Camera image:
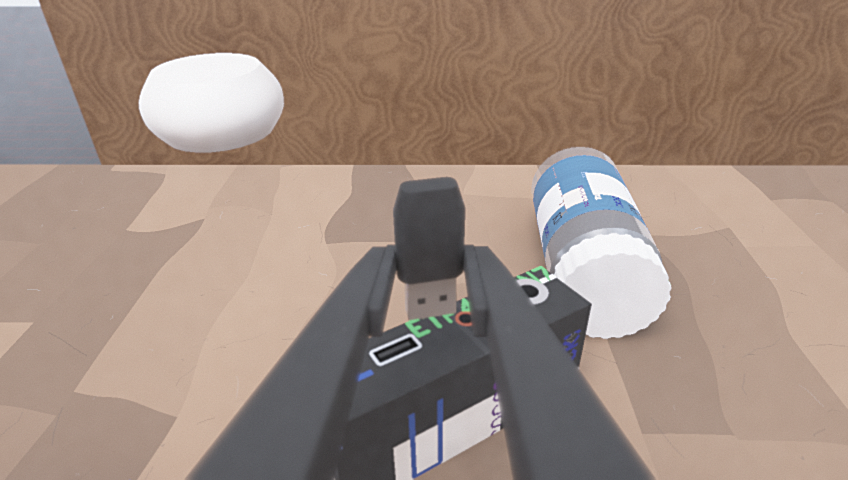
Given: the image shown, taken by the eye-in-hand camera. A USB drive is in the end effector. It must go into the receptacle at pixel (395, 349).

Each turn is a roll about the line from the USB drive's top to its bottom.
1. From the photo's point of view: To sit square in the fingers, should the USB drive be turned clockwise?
yes
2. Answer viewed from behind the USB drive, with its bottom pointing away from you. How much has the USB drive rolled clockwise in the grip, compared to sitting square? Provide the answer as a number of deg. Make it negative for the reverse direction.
-13
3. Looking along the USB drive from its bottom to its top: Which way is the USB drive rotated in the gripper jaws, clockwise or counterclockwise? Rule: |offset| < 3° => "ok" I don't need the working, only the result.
clockwise
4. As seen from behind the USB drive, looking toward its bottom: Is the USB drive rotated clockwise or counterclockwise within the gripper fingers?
counterclockwise
